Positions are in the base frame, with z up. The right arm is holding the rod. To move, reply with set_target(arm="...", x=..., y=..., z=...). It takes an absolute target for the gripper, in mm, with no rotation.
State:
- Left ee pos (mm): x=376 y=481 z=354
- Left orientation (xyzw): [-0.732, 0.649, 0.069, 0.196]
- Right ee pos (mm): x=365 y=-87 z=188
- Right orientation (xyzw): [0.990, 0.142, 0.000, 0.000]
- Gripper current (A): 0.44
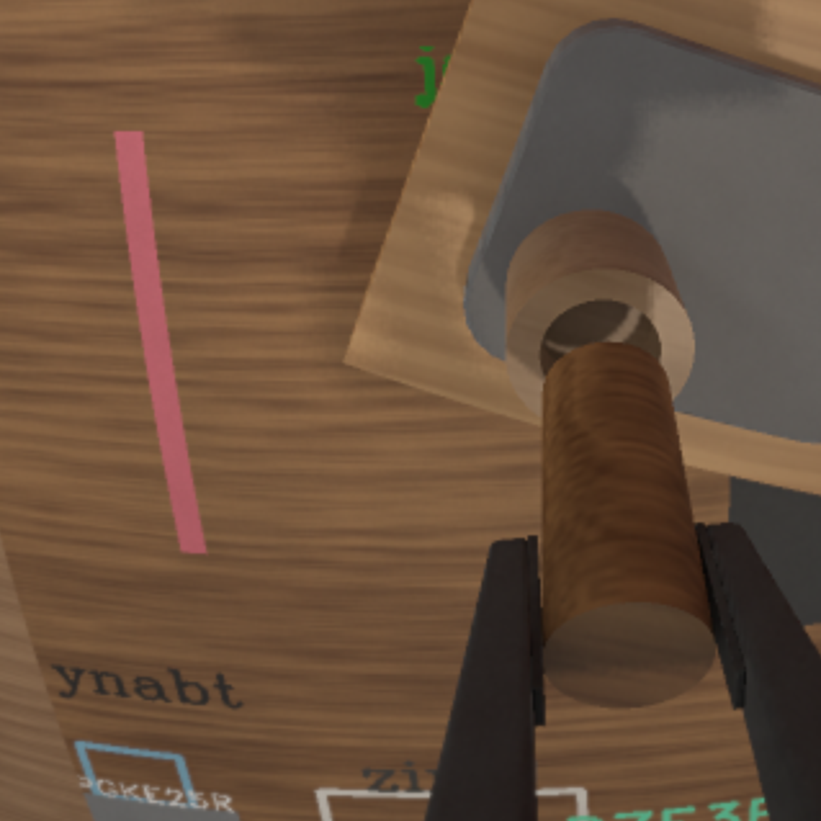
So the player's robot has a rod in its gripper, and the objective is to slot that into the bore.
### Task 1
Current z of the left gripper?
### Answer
354 mm
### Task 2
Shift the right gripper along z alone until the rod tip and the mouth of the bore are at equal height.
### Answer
set_target(arm="right", x=365, y=-87, z=178)
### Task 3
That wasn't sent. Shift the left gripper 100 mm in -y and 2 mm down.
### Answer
set_target(arm="left", x=376, y=381, z=352)
